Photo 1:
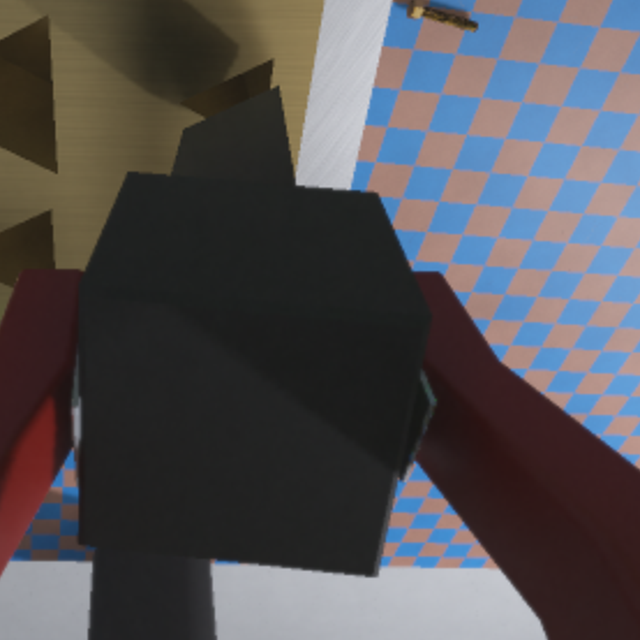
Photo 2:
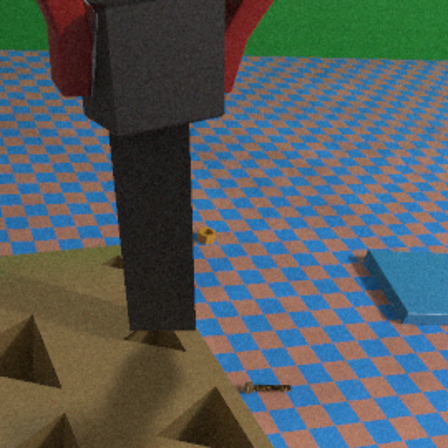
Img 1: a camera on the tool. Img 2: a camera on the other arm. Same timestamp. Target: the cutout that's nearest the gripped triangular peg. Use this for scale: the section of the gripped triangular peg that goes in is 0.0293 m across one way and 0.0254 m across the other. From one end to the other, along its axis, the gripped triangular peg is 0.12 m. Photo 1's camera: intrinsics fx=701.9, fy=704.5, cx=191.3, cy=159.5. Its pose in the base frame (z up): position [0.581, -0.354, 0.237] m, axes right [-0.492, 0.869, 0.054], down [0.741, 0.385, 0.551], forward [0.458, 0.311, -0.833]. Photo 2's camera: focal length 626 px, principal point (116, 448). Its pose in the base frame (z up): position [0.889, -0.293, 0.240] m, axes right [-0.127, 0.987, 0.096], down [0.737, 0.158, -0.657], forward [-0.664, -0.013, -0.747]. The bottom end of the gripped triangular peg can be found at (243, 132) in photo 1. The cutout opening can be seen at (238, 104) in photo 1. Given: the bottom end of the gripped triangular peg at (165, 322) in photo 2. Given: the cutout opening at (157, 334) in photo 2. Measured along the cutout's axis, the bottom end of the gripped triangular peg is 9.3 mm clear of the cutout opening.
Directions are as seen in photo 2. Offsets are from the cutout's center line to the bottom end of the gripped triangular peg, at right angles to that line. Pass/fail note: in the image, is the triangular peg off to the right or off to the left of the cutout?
Off to the right
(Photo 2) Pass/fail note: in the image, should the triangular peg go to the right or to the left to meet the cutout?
To the left
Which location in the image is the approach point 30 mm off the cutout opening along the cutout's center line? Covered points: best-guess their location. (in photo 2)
(167, 278)
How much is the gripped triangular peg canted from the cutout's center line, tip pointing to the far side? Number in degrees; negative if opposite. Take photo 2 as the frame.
-7
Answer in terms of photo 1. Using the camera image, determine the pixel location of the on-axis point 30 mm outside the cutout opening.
(251, 162)
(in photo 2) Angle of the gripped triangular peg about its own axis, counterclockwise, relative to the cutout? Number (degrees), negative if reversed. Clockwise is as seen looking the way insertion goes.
0
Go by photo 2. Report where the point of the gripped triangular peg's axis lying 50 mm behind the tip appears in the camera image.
(157, 210)
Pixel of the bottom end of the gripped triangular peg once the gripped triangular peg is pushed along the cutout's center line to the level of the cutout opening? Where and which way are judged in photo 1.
(239, 116)
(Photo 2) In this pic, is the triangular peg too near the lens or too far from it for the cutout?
Too near
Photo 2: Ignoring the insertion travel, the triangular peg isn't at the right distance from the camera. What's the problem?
It's too close to the camera.
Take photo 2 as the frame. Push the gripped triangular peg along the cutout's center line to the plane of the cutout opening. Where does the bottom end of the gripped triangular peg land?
(162, 339)
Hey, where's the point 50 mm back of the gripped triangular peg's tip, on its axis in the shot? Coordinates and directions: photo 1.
(242, 205)
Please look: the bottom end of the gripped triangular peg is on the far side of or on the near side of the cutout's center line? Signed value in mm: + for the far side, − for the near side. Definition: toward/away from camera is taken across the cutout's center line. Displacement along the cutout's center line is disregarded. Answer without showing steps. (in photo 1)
+4
